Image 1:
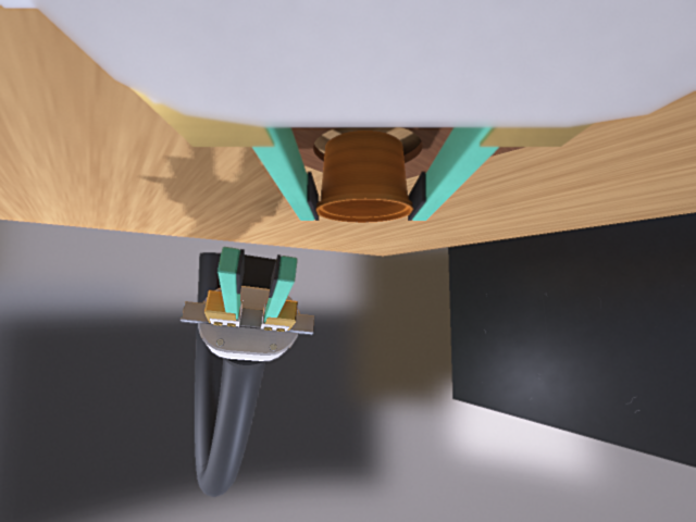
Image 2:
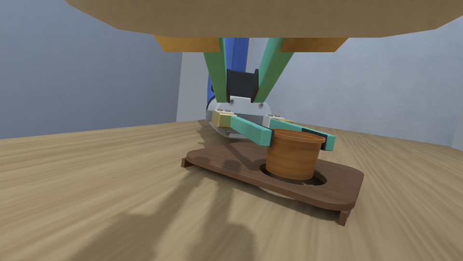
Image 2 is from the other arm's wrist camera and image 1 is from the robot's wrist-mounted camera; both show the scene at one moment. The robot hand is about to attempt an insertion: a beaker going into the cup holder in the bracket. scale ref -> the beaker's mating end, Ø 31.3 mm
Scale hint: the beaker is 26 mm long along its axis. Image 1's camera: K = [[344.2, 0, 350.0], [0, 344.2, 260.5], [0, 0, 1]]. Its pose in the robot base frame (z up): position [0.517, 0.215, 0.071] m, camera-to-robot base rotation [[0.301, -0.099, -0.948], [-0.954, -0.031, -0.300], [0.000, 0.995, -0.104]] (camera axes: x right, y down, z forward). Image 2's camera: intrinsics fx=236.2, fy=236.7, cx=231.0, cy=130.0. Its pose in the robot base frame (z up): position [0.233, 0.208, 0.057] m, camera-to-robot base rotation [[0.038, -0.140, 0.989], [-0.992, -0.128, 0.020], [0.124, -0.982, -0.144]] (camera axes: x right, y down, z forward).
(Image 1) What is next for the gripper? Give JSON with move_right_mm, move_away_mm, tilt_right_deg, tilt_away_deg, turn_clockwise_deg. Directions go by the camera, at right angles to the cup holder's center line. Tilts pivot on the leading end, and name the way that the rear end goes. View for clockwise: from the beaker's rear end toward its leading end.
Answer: {"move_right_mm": 1.5, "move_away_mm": 2.0, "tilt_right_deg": 0, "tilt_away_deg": 0, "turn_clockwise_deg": 0}
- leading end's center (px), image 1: (363, 148)
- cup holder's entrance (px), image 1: (367, 150)
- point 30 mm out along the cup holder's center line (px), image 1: (367, 221)
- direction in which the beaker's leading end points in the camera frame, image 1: [0.00, -0.99, 0.10]
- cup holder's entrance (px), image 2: (292, 172)
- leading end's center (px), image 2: (288, 171)
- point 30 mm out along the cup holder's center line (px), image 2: (299, 129)
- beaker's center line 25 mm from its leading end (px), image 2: (294, 135)
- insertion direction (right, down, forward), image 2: [-0.12, 0.98, 0.14]
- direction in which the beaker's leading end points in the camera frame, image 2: [-0.13, 0.98, 0.14]
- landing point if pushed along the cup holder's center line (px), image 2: (288, 171)
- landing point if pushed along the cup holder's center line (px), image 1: (363, 148)
